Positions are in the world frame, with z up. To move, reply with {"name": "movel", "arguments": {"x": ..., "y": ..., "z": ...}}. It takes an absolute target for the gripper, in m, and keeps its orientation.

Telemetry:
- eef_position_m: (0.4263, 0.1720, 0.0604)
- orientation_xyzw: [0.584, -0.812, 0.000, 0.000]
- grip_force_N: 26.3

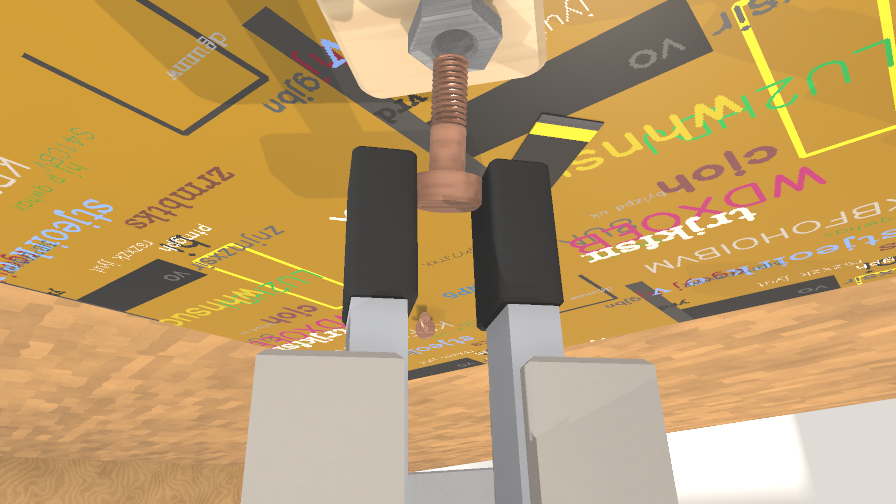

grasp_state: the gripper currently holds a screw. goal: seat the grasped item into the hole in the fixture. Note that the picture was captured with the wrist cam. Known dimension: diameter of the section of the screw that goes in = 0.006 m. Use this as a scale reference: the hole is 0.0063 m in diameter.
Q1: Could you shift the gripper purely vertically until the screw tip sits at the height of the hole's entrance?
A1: {"name": "movel", "arguments": {"x": 0.4263, "y": 0.1720, "z": 0.0592}}
